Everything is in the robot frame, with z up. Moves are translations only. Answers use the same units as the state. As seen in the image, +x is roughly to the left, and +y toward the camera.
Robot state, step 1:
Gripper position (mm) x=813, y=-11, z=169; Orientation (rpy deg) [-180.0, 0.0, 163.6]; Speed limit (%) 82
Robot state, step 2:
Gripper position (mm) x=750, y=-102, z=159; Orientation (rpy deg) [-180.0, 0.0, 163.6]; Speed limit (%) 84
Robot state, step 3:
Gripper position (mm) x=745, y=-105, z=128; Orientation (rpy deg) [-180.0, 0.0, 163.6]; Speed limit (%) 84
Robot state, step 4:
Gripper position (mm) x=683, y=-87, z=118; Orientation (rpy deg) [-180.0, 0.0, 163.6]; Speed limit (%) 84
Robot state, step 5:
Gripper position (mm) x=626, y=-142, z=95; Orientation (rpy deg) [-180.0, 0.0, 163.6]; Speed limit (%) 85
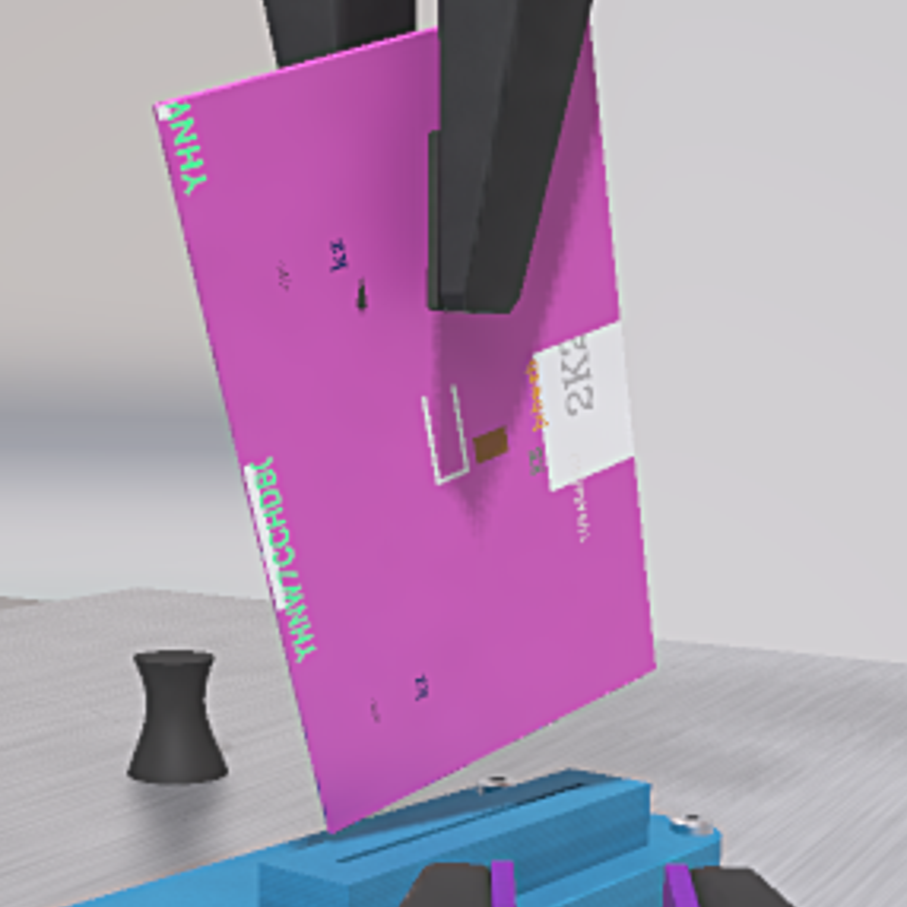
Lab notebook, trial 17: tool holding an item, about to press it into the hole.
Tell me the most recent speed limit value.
85%
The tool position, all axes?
x=626, y=-142, z=95
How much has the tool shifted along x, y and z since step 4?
x=-57, y=-55, z=-23
